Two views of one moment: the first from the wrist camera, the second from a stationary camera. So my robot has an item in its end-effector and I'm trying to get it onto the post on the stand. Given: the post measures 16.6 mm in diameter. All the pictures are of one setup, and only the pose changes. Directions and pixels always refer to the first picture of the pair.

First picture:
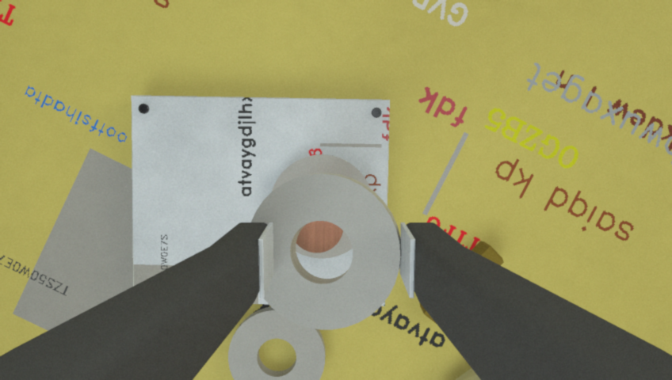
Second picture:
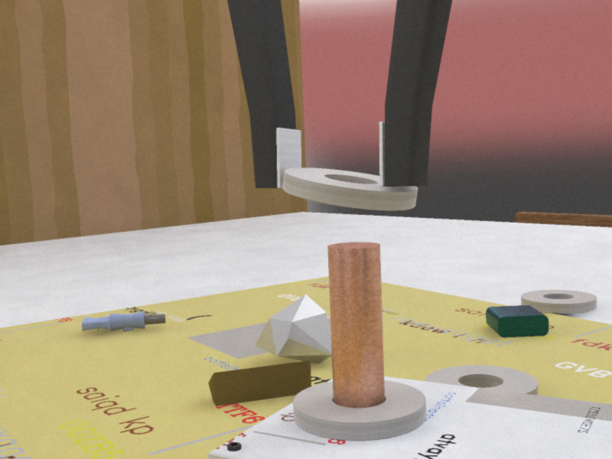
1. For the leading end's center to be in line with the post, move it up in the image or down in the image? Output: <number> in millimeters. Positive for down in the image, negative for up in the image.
-3.7

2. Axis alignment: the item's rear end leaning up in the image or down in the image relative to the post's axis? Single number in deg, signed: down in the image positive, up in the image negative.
0

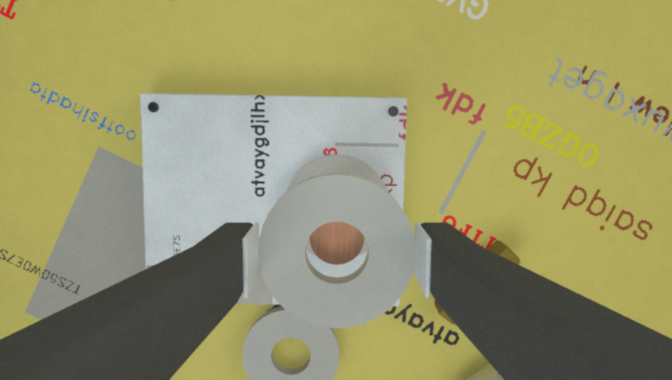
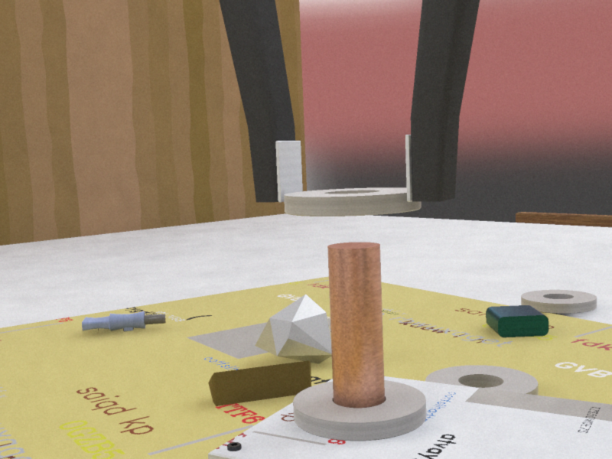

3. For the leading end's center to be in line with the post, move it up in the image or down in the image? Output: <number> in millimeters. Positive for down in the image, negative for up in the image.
0.0

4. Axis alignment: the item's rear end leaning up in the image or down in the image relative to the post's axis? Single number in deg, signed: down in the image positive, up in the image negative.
0
